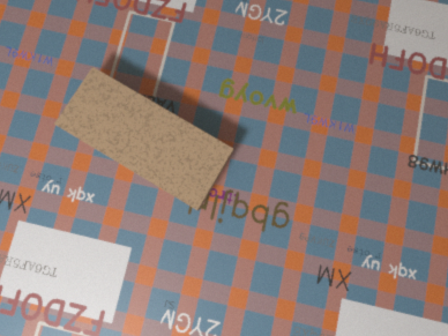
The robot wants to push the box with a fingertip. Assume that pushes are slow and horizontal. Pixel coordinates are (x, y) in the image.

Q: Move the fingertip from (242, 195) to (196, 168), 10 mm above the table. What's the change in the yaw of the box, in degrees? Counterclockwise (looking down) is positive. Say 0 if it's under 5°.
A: 0

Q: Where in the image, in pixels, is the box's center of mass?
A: (146, 139)

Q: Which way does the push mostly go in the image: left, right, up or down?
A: left
